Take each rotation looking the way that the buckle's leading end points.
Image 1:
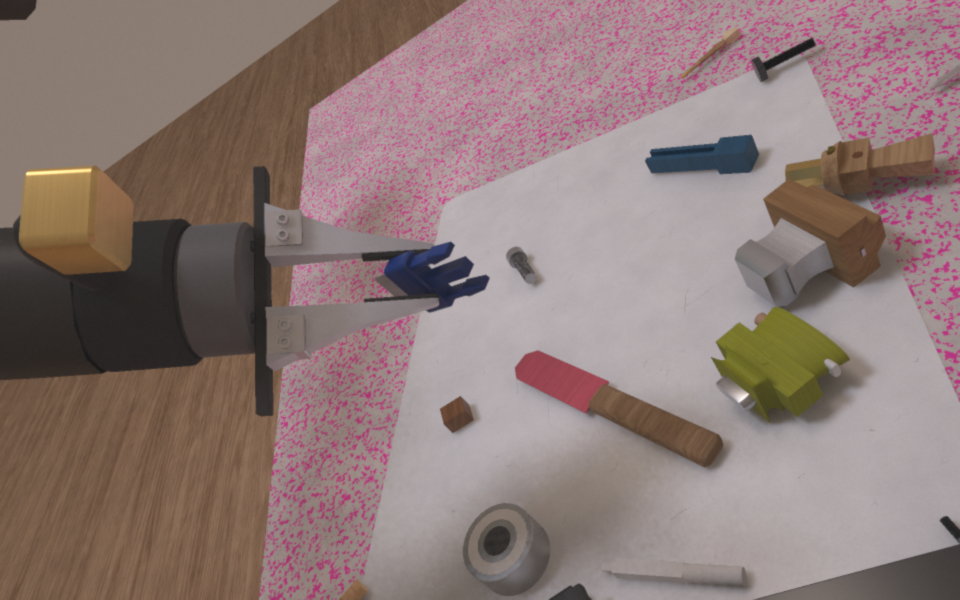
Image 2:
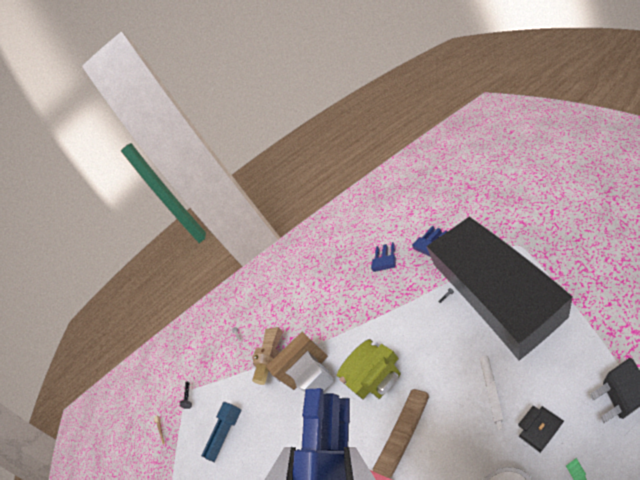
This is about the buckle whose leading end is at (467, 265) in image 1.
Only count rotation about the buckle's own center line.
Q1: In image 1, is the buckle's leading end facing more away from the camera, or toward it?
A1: toward

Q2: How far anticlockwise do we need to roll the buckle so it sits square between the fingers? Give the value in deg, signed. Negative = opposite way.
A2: -31
